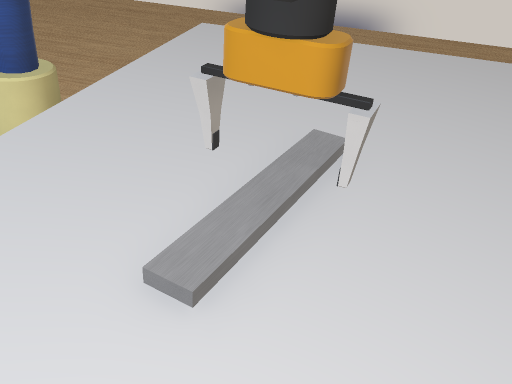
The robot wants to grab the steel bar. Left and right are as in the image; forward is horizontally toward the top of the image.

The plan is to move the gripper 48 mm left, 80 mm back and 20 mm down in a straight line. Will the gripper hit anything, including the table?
No.
